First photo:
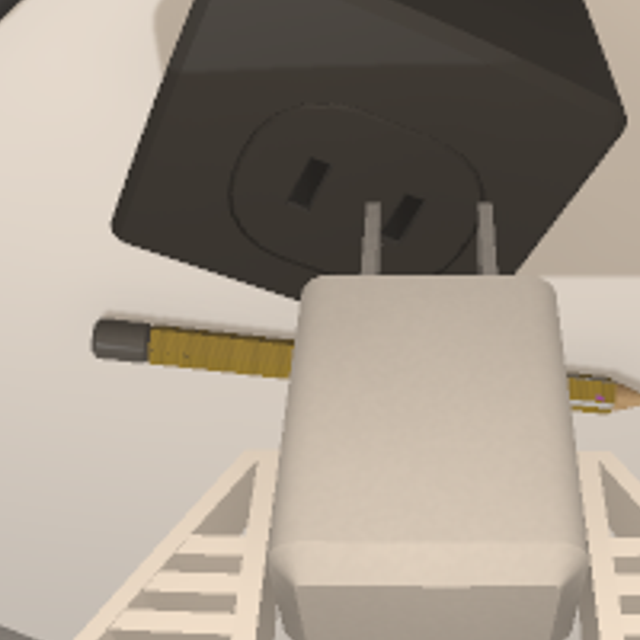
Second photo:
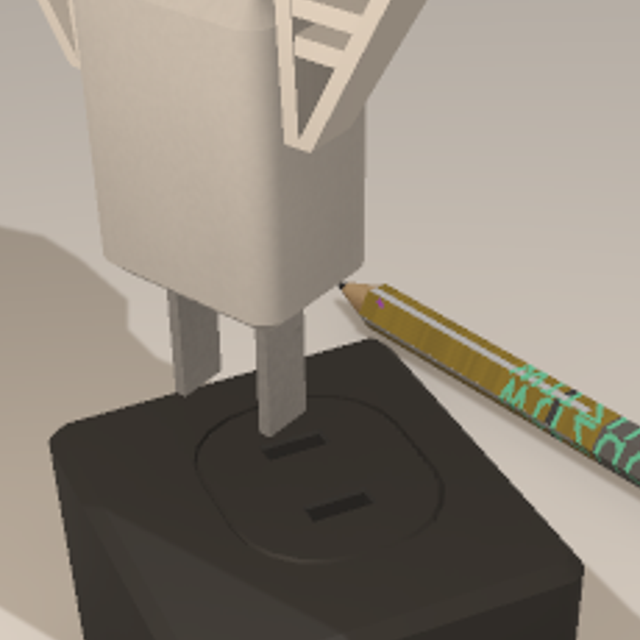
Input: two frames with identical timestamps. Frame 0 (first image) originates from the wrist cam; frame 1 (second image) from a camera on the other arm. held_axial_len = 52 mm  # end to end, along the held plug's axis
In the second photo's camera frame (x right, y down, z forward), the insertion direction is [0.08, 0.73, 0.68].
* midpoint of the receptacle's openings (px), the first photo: (356, 202)
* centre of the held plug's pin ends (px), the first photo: (429, 223)
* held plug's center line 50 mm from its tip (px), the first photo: (427, 607)
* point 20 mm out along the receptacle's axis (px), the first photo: (351, 314)
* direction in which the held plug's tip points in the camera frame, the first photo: [-0.01, -0.73, 0.68]
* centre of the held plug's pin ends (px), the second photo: (240, 403)
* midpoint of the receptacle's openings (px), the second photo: (316, 473)
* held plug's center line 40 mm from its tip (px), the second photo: (221, 67)
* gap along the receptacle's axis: 7.7 mm
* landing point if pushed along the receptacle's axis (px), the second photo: (244, 457)
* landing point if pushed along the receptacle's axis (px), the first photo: (427, 184)
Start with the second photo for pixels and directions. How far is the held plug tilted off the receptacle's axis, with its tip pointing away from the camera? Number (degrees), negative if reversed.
1.9
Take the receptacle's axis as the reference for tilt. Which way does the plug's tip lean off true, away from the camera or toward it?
Away
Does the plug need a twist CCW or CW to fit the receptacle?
It needs a 27.1° twist CW.
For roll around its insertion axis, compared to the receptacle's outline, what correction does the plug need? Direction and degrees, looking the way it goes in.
Clockwise 27.1°
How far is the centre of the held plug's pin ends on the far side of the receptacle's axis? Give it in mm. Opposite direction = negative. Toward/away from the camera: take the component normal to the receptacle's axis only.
3.9
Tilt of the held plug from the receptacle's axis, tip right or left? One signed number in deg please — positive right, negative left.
-0.9
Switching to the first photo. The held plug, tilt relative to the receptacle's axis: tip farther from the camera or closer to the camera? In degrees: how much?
farther, 0.7°
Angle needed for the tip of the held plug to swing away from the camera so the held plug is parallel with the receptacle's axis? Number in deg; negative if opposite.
-0.7
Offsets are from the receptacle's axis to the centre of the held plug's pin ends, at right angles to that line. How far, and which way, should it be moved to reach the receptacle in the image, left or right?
8.7 mm left
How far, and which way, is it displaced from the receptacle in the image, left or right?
8.7 mm right
